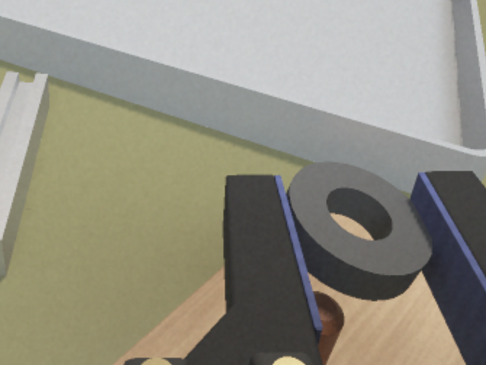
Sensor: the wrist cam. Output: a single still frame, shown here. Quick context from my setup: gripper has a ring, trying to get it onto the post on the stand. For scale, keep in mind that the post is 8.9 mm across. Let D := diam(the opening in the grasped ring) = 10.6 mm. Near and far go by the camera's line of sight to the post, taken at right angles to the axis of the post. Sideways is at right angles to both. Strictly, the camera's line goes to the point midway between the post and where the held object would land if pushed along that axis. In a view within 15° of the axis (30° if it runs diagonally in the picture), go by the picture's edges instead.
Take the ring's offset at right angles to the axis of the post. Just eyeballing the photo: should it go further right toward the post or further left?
It should go further right.
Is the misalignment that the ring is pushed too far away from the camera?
No
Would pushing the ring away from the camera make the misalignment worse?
No
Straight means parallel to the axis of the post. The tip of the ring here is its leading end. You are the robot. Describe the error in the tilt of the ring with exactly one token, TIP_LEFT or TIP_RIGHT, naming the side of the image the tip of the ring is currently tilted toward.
TIP_LEFT
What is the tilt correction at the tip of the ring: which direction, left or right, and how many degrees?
Right, 5°
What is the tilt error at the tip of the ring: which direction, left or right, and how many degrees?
Left, 5°
